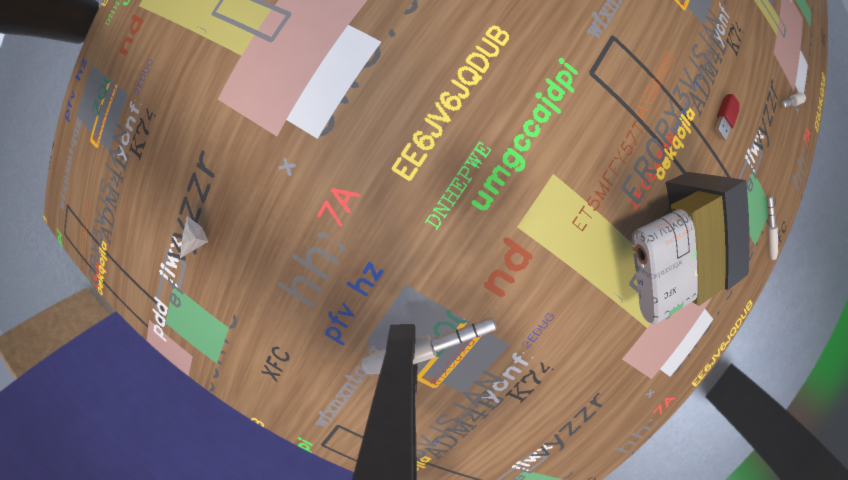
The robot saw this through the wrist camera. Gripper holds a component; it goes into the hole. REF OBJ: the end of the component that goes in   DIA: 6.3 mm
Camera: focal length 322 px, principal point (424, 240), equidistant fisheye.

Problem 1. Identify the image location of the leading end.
(495, 322)
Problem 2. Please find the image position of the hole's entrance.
(641, 254)
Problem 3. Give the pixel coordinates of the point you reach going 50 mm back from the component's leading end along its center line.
(391, 358)
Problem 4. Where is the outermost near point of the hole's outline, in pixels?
(644, 252)
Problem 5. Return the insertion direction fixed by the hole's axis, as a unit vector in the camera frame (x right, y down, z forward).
[0.93, -0.36, -0.09]
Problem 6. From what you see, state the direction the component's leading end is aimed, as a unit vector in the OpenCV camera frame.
[0.92, -0.37, -0.09]
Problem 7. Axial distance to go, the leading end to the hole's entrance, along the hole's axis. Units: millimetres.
79.5 mm
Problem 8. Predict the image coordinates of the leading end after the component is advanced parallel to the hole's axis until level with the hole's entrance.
(644, 255)
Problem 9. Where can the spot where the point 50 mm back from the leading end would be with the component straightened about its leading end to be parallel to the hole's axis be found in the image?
(391, 358)
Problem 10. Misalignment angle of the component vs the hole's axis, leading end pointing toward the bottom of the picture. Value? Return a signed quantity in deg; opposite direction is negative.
-0.4
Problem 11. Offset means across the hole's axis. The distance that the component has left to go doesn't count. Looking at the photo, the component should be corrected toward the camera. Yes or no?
No
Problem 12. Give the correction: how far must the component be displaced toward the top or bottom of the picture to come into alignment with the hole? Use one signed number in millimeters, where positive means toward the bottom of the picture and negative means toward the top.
-1.4 mm
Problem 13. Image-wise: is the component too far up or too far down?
Too far down
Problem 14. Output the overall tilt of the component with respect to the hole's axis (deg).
0.5 degrees
